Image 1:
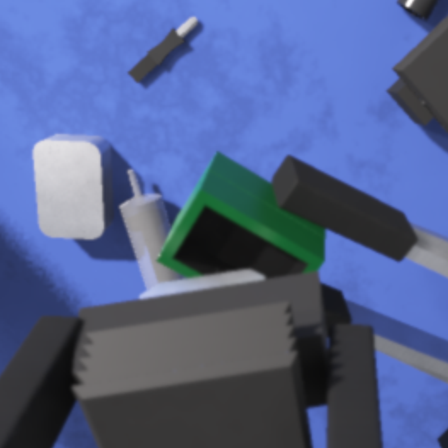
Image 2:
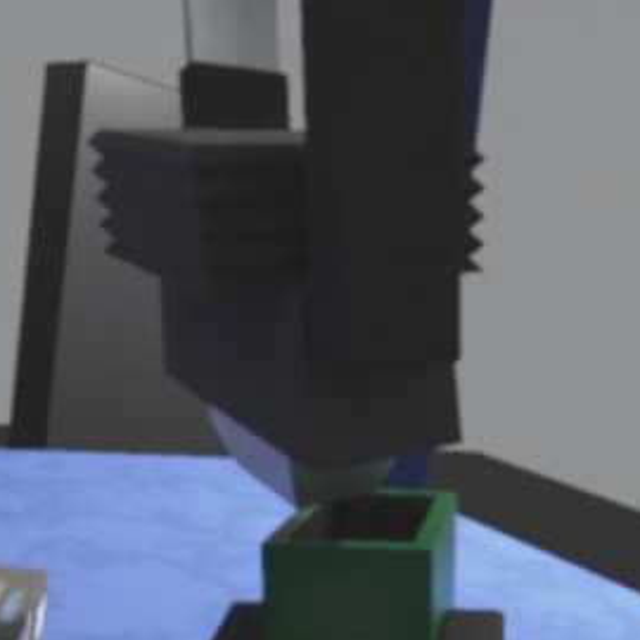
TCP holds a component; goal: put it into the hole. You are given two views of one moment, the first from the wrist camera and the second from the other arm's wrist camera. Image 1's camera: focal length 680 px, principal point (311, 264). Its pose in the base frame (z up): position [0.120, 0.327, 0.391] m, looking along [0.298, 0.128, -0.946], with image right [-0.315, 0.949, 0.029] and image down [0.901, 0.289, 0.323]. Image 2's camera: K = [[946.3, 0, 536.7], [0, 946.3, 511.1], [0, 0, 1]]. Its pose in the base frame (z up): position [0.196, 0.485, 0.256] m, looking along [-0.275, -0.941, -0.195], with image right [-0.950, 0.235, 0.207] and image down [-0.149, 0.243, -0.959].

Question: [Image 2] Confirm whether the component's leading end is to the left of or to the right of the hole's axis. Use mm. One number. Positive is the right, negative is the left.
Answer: -10.4
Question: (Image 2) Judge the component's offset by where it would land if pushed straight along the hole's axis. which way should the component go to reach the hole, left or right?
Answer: right
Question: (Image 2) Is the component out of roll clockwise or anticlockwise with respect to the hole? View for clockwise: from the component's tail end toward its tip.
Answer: Anticlockwise
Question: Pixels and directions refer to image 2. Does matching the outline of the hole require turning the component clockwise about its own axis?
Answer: Yes
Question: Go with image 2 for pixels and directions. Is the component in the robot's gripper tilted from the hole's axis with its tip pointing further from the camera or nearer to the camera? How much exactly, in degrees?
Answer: Further, 9°
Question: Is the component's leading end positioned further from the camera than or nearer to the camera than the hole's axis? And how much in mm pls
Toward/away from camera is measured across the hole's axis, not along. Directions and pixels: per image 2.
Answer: Further, 4.6 mm
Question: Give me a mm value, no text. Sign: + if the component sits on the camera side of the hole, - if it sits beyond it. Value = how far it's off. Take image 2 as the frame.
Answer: -4.6
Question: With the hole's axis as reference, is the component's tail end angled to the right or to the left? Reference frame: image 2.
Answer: Left
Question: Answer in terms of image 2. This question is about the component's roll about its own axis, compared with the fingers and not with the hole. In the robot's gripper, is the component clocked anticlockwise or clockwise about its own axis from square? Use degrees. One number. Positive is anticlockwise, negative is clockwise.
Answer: 7
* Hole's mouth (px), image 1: (240, 261)
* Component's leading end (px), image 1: (209, 297)
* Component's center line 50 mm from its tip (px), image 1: (207, 442)
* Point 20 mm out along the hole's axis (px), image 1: (230, 300)
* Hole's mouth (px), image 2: (370, 514)
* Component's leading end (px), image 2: (305, 477)
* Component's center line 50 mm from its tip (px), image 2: (282, 154)
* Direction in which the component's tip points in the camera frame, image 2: [-0.03, 0.92, 0.40]
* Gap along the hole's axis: 5.4 mm
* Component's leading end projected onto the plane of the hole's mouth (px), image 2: (305, 509)
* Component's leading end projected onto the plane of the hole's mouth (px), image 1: (212, 287)
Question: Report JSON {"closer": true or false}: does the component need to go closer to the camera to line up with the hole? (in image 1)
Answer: {"closer": true}
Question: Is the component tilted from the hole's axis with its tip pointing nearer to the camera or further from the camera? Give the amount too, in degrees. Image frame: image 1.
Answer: Nearer, 3°
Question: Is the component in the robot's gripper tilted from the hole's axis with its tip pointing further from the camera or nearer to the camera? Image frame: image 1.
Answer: Nearer
